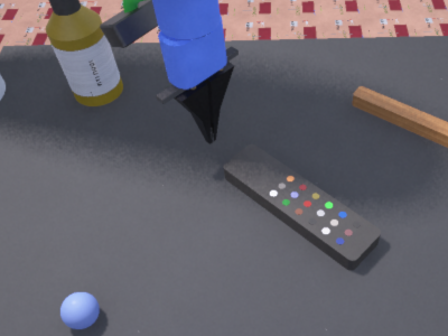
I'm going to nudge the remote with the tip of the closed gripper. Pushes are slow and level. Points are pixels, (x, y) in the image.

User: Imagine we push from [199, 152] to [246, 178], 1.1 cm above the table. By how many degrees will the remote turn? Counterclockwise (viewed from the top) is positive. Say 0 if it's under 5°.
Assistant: 0
